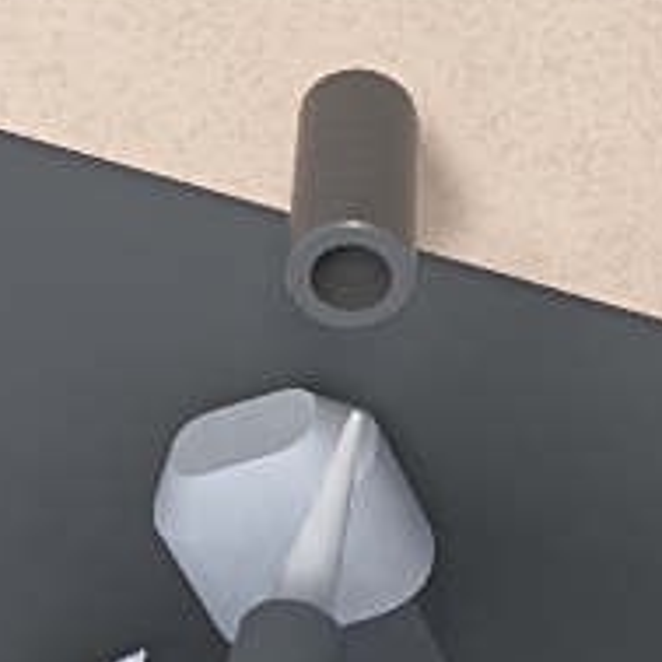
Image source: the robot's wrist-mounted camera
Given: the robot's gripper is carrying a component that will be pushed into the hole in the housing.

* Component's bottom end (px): [356, 416]
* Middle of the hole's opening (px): [350, 277]
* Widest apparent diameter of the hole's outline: 83 px
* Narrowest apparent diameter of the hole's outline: 67 px
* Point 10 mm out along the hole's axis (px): [347, 346]
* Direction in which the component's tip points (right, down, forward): [0.15, -0.61, 0.78]
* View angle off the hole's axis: 36.2°
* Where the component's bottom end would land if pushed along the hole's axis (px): [365, 187]
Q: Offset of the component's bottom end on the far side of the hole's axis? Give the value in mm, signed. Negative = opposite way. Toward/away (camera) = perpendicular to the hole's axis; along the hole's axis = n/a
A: -9.8
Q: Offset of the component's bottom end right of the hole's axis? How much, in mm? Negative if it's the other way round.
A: 0.9
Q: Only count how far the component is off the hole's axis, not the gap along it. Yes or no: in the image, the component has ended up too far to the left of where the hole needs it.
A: No
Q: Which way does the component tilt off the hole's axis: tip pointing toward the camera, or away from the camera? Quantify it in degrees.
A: Toward, 0.9°
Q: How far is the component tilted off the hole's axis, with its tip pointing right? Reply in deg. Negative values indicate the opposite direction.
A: 9.1
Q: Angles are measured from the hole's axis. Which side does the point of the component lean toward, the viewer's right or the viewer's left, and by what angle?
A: The viewer's right, 9.1°
